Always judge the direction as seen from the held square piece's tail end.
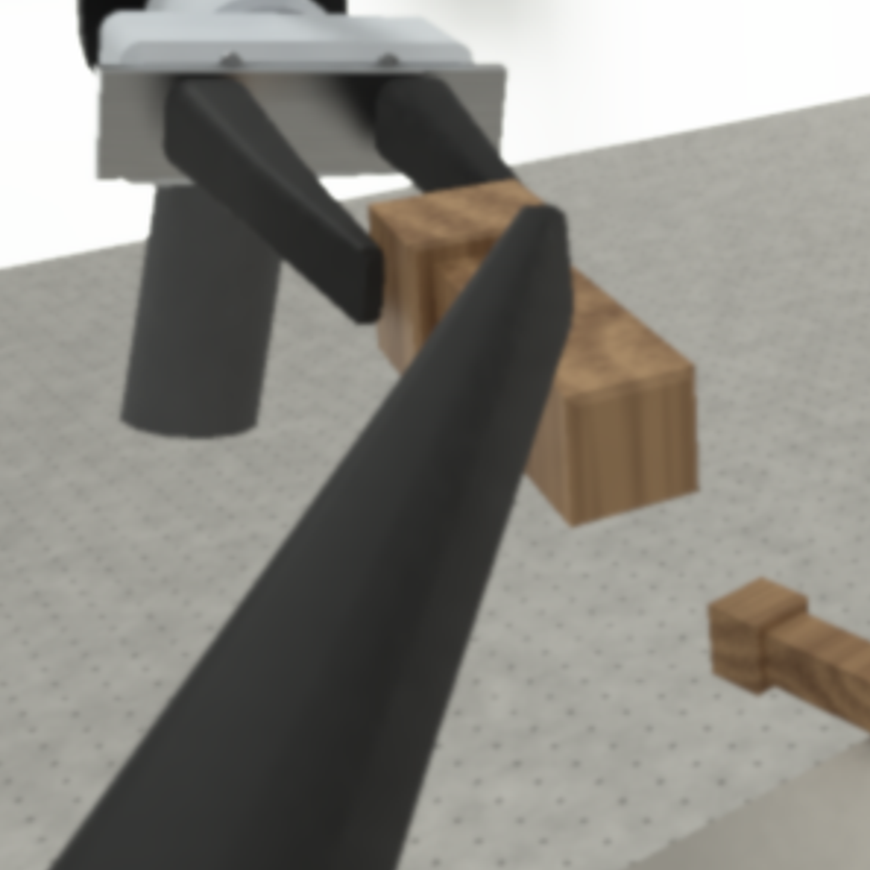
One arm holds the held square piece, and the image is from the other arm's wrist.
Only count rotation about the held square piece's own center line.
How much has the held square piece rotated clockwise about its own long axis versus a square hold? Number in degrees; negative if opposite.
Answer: 7
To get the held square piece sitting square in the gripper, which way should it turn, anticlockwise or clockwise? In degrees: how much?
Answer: Anticlockwise, 7 deg
